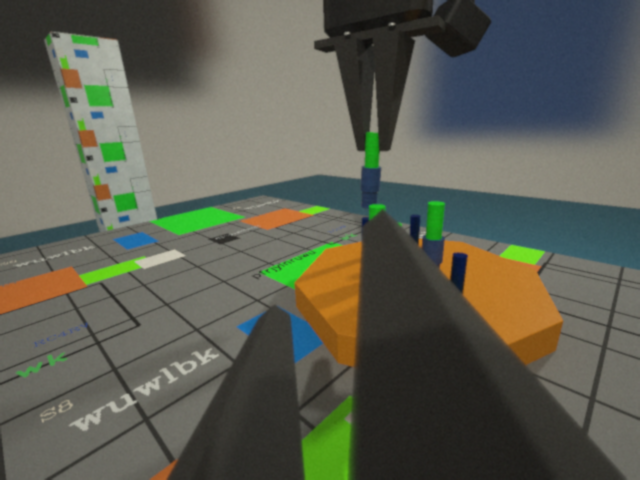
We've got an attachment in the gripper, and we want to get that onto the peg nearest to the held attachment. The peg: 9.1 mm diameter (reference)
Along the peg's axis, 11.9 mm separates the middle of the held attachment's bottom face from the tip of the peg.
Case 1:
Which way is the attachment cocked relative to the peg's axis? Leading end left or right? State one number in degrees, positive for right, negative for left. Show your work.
Leading end at [368, 206]
50 mm back along its center line: [372, 147]
If it were straight, that would be at [369, 147]
The difference has a component of 3.3 px right
At about 1.24 px/mm, that's 3.3 / 1.24 = 2.7 mm
Its rear end leans asin(2.7 / 50) = 3° that way, so its leading end points left
Answer: -3

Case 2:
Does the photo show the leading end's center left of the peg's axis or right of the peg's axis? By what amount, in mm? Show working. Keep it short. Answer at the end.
Leading end at [368, 206], peg at [366, 218]
Gap along the axis ≈ 11.9 mm
Pushed straight on, it lands at [368, 219]
Its miss has a component of 2.1 px right
Scale that way ≈ 1.13 px/mm
Offset = 2.1 / 1.13 = 1.9 mm
Answer: Right, 1.9 mm

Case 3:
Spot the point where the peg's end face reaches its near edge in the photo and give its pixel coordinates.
[366, 219]

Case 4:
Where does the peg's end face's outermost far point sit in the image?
[366, 216]

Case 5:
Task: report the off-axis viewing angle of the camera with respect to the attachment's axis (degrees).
75 deg

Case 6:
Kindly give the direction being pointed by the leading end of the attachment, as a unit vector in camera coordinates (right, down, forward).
[-0.01, 0.93, 0.37]

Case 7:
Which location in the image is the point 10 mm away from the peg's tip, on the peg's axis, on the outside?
[366, 207]
